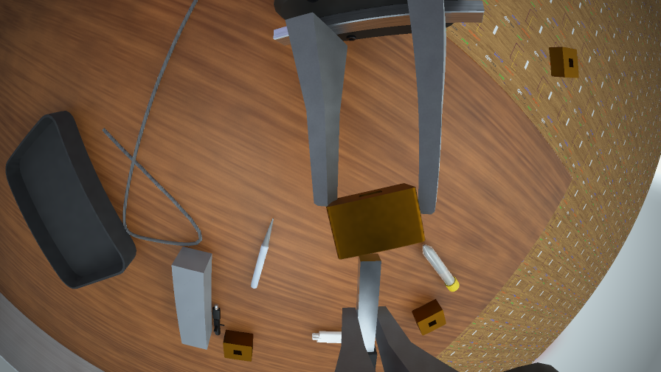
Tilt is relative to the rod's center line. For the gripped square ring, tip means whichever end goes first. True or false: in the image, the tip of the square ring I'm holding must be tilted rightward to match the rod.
False
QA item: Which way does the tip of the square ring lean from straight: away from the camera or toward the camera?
The tip leans 3° toward the camera.
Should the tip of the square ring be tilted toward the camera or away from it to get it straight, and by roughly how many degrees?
Away from the camera, 3°
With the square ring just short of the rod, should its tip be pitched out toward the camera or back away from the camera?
Back away from the camera
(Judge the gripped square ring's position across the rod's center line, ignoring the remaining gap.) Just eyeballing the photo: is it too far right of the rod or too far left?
It's too far right.
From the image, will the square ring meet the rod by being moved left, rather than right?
Yes
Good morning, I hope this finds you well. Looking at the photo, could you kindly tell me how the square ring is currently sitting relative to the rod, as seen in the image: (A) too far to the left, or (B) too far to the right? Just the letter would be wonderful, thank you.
B
